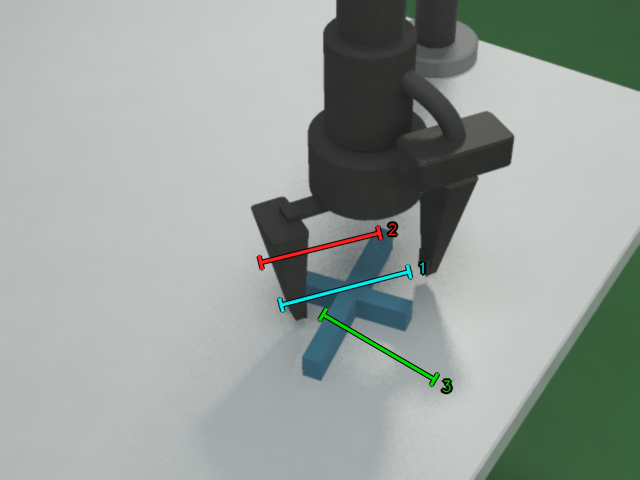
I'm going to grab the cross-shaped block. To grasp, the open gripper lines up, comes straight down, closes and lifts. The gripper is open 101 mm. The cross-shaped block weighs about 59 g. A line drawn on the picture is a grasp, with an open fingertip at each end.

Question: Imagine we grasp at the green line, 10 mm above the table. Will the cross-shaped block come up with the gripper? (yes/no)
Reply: yes

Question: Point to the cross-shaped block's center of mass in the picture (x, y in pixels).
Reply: (350, 299)
